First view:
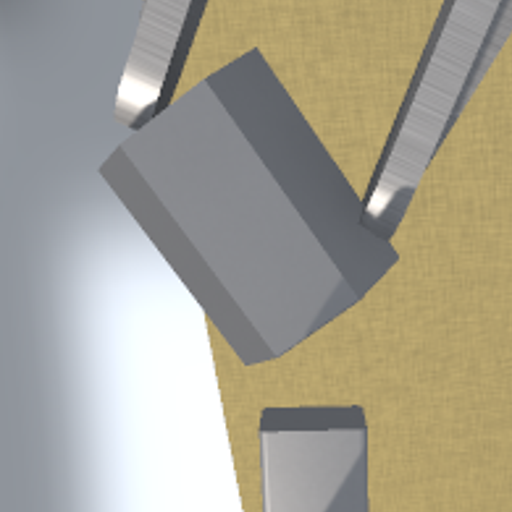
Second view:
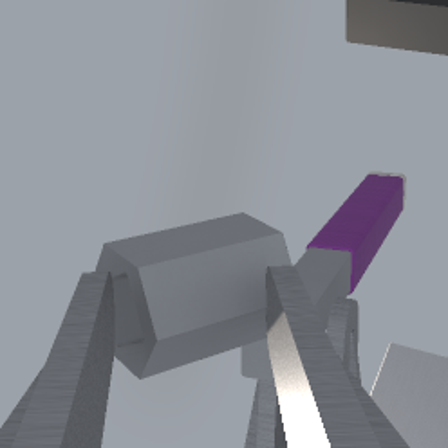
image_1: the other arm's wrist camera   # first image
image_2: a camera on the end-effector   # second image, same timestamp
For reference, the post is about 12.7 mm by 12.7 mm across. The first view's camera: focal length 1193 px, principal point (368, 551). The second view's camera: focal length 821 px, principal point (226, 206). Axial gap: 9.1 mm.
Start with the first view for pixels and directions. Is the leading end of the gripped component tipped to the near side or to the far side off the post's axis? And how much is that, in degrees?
0°

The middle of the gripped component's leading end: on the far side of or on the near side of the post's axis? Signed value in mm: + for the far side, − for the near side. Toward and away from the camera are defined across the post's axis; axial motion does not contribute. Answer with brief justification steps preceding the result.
The first view: leading end at (322, 313), post at (312, 418)
The second view: leading end at (261, 272), post at (267, 355)
Let g be the gap along the axis, d the offset away from the first view's camera, and s the offset to the right in the first view
s ≈ 1.6 mm
In the first view it looks 14.3 mm out along the axis: 0.97 g + 0.23 d = 14.3
In the second view it looks -13.1 mm out along the axis: 0.54 g - 0.72 d - 0.43 s = -13.1
Solving: g = 9.0 mm, d = 24.0 mm
Answer: 24.0

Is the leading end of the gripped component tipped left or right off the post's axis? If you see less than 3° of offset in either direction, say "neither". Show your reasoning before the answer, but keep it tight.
Leading end at (322, 313)
30 mm back along its center line: (187, 125)
If it were straight, that would be at (315, 80)
The difference has a component of 130.6 px left
At about 7.73 px/mm, that's 130.6 / 7.73 = 16.9 mm
Its back end leans asin(16.9 / 30) = 34° that way, so its leading end points right
Answer: right

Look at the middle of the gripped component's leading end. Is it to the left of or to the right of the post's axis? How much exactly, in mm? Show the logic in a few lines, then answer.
Leading end at (322, 313), post at (312, 418)
Gap along the axis ≈ 9.1 mm
Pushed straight on, it lands at (323, 378)
Its miss has a component of 12.2 px right
Scale that way ≈ 7.64 px/mm
Offset = 12.2 / 7.64 = 1.6 mm
Answer: right, 1.6 mm

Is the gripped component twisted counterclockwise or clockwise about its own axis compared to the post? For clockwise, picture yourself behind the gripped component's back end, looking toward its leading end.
counterclockwise
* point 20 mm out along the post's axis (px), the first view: (307, 250)
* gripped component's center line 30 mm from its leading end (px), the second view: (133, 307)
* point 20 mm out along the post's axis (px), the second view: (236, 398)
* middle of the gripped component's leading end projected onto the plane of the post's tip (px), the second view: (274, 258)

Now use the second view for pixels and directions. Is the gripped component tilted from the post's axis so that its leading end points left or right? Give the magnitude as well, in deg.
right, 34°

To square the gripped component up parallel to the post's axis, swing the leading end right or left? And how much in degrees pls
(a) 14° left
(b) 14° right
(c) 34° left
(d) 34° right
c
